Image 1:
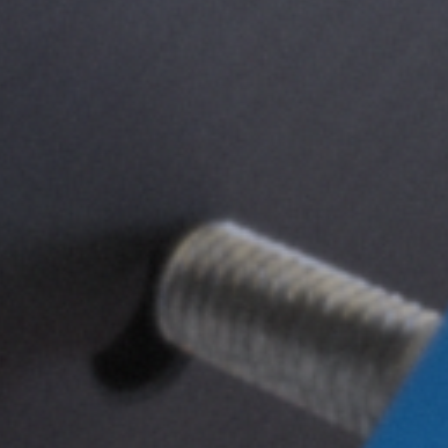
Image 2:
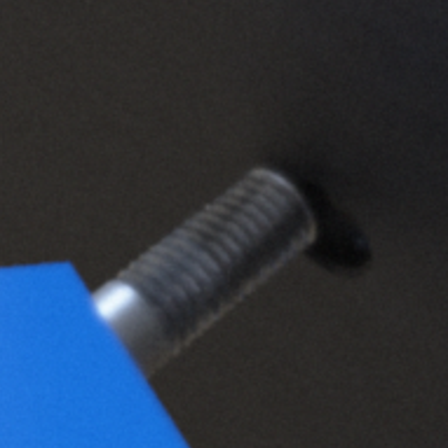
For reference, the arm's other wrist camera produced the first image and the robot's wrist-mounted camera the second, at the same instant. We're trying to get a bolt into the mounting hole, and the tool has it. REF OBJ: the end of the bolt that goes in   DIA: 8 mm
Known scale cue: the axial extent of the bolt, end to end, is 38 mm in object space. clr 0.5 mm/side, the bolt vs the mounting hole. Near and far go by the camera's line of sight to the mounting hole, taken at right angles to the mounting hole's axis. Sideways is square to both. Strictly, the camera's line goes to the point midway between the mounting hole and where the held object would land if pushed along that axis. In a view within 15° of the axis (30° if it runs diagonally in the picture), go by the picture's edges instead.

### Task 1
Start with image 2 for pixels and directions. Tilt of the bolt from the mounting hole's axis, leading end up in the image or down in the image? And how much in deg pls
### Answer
3° down
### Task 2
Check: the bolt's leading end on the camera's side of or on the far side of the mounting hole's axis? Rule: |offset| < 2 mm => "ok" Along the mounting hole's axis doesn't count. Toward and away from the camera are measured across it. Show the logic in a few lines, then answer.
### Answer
Image 2: leading end at (283,204), mounting hole at (321,229)
Image 1: leading end at (198,281), mounting hole at (153,326)
Let g be the gap along the axis, d the offset away from image 2's camera, and s the offset downward in image 2
s ≈ -3.6 mm
In image 2 it looks 0.9 mm out along the axis: 0.85 g + 0.52 d + 0.01 s = 0.9
In image 1 it looks 1.0 mm out along the axis: 0.79 g - 0.47 d - 0.39 s = 1.0
Solving: g = 0.3 mm, d = 1.3 mm
Answer: ok
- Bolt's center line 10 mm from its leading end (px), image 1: (323,339)
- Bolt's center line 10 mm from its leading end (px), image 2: (202,269)
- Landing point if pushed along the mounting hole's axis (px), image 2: (285,202)
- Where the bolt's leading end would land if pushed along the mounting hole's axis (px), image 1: (194,279)
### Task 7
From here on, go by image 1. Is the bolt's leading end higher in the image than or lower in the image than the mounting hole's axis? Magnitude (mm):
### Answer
3.6 mm higher
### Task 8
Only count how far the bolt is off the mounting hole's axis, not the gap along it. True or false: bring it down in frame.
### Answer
True
